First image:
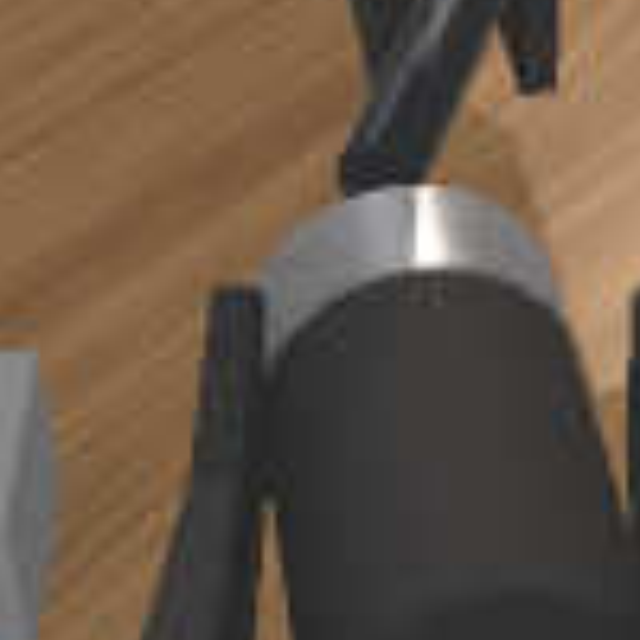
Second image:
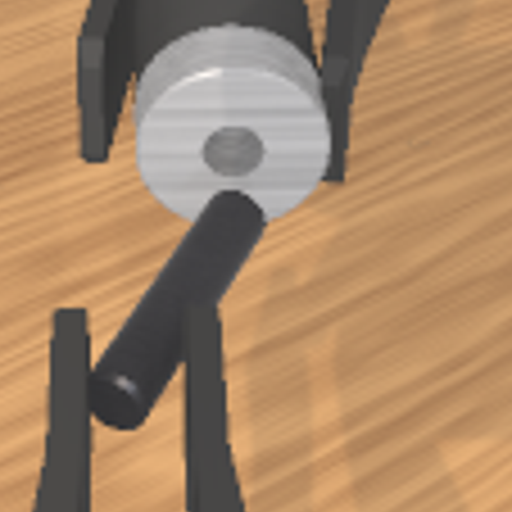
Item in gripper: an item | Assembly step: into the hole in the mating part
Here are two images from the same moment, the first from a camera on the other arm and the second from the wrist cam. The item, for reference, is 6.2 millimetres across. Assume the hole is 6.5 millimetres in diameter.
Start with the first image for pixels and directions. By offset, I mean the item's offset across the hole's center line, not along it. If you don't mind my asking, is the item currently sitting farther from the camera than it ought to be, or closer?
closer
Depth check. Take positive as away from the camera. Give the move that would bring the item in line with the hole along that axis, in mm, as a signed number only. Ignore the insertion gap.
+0.9
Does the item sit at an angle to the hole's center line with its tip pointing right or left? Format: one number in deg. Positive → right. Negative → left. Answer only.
-25
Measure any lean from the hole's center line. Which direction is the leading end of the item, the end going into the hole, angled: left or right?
left
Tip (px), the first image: [375, 184]
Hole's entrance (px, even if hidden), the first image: [399, 306]
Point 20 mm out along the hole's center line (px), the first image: [357, 124]
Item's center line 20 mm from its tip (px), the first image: [452, 22]
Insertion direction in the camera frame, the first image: [0.17, 0.47, -0.86]
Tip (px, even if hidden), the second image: [238, 213]
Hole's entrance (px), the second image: [233, 151]
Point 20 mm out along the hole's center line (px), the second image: [244, 276]
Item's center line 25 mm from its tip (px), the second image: [132, 373]
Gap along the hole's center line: 11.6 mm
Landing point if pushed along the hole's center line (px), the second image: [232, 143]
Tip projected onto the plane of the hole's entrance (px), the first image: [401, 294]
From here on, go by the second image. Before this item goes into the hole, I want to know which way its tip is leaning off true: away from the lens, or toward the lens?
Away from the lens
